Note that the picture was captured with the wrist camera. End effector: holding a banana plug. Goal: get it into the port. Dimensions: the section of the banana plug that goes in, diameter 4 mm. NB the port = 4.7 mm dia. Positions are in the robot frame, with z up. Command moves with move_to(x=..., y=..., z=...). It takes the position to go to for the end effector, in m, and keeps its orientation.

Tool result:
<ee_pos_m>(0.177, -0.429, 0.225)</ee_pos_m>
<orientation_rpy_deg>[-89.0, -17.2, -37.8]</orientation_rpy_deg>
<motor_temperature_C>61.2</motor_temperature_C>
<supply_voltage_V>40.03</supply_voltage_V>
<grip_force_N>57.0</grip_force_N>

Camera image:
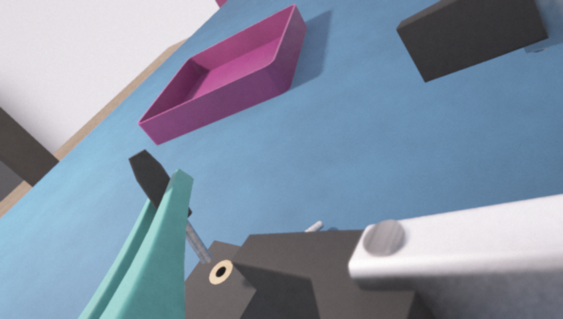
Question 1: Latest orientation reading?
[-89.0, -17.2, -37.8]
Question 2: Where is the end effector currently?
(0.177, -0.429, 0.225)
